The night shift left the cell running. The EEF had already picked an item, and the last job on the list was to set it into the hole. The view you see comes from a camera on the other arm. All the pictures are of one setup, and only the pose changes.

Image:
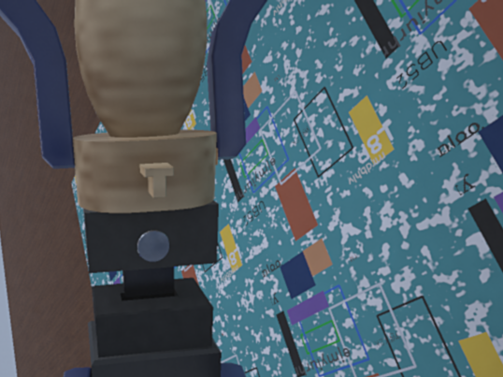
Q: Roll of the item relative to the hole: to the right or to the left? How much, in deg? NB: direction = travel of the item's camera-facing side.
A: 0°
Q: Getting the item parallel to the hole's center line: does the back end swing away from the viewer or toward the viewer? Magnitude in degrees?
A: 0°
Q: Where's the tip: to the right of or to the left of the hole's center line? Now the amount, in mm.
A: 0 mm
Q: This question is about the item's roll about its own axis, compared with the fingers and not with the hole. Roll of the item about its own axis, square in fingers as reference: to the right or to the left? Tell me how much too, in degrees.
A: 0°
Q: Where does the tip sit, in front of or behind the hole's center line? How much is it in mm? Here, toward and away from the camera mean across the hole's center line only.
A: 0 mm

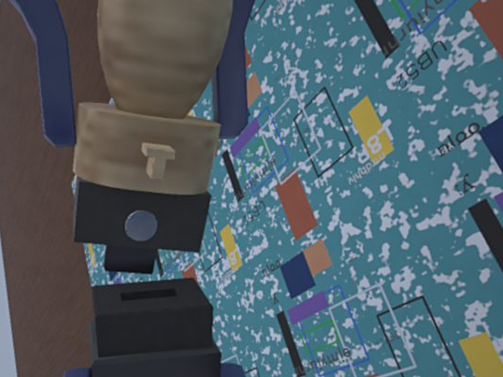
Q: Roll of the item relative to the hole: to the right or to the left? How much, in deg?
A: 0°
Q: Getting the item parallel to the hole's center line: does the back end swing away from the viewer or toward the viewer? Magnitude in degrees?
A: away, 3°
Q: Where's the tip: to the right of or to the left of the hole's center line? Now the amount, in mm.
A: left, 4 mm
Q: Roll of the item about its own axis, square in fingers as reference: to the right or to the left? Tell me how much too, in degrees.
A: 0°
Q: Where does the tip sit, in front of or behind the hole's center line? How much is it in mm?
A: behind, 3 mm

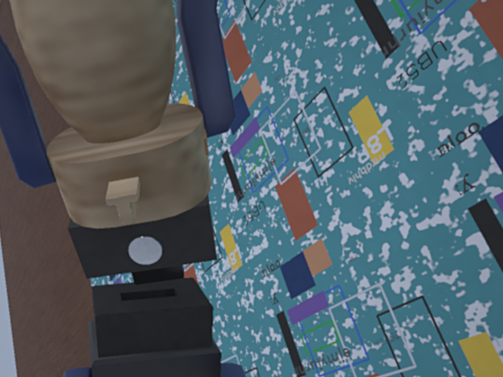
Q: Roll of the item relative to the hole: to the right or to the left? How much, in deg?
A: left, 13°
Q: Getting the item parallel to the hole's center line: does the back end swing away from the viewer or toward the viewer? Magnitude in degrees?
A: away, 17°
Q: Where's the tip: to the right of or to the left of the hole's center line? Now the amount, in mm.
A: right, 2 mm
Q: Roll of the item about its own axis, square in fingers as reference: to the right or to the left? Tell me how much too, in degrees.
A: left, 13°
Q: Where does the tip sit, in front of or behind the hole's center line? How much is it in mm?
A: 0 mm

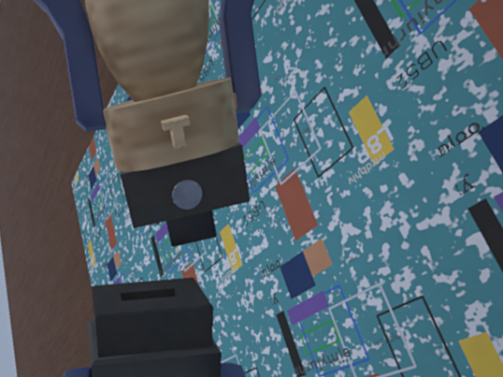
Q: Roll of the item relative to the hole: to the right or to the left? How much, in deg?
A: left, 7°
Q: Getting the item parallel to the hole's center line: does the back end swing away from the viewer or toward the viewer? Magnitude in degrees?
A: away, 3°
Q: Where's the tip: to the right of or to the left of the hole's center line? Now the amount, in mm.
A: right, 10 mm
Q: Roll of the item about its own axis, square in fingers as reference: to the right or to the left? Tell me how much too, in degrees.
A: left, 7°
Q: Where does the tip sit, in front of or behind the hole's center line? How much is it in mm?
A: behind, 12 mm

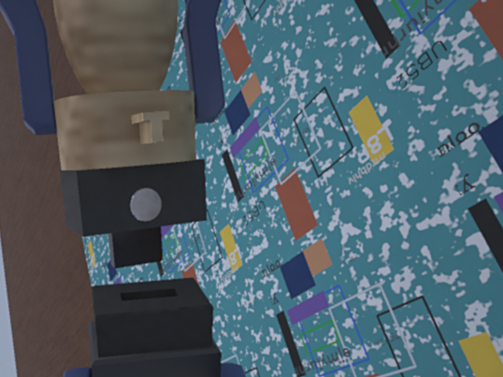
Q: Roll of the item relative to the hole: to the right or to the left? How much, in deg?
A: right, 12°
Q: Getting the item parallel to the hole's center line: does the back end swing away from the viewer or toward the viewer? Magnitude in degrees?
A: toward, 6°
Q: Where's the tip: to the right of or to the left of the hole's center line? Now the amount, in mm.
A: left, 2 mm
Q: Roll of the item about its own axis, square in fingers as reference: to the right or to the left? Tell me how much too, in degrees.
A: right, 12°
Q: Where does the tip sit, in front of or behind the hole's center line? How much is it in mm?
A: 0 mm

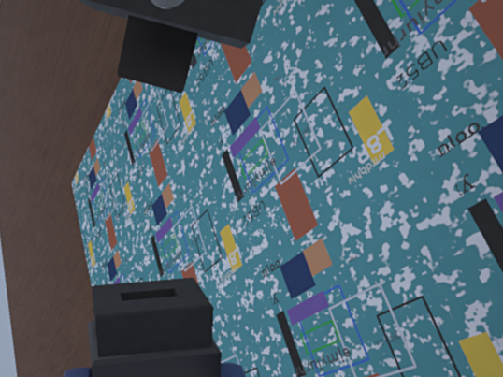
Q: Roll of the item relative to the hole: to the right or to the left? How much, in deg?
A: left, 15°
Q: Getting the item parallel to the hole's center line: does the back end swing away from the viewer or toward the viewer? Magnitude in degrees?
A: away, 3°
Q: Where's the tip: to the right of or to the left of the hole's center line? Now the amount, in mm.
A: right, 1 mm
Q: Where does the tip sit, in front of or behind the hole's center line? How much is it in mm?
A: in front, 12 mm

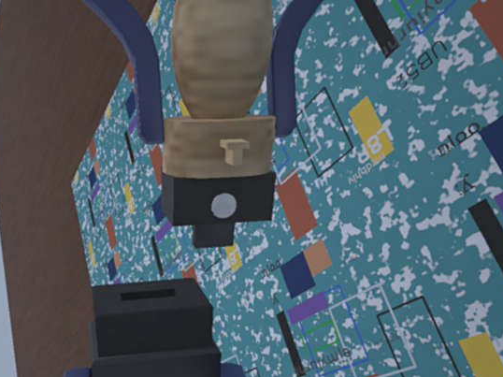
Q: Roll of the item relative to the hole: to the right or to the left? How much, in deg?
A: 0°
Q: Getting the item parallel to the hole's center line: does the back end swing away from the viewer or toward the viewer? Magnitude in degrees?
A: away, 1°
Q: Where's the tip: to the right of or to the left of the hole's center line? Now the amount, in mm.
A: right, 15 mm
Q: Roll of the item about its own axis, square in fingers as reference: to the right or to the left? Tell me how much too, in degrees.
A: 0°
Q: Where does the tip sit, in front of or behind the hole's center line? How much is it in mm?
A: behind, 28 mm

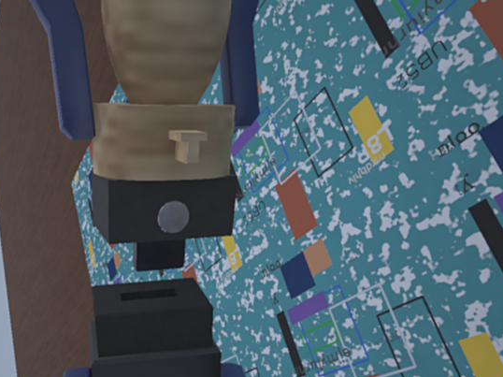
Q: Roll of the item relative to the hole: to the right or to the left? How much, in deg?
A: right, 8°
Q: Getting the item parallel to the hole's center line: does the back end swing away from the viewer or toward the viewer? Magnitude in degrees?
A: 0°
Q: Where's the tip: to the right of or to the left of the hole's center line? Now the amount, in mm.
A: right, 2 mm
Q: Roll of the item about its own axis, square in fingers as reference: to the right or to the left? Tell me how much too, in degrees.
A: 0°
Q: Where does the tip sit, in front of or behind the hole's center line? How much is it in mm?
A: behind, 1 mm
